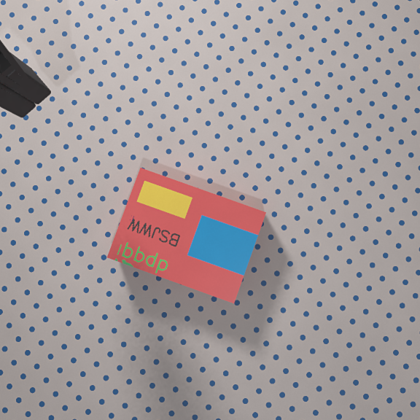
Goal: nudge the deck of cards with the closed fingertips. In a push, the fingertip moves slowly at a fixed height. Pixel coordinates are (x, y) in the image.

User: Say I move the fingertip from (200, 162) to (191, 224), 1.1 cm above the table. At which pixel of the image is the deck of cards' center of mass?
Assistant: (188, 234)

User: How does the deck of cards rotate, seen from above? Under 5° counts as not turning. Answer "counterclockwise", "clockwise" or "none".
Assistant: none
